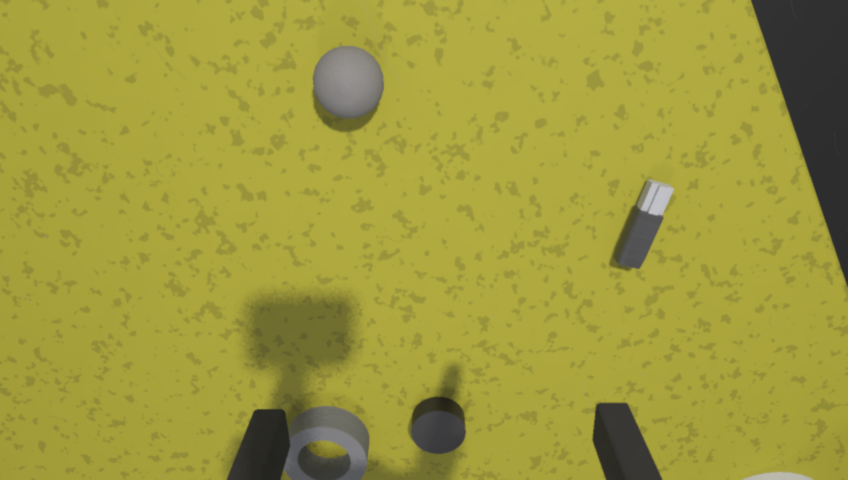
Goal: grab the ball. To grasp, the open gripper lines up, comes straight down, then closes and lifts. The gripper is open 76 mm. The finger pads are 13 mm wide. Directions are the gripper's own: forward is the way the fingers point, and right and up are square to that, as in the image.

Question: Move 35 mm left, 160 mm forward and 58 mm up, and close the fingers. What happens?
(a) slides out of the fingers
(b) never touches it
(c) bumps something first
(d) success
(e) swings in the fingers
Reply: d

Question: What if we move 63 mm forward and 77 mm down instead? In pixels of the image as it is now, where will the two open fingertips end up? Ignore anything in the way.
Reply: (345, 470) and (537, 467)

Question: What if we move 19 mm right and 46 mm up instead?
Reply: (351, 261) and (702, 252)
